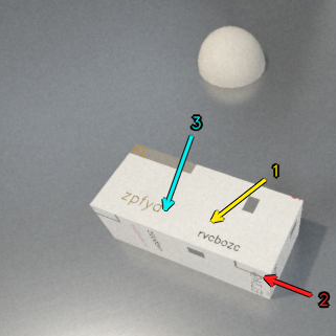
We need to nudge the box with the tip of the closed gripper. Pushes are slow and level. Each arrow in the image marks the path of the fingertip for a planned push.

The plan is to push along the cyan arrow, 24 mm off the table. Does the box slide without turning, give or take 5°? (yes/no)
no
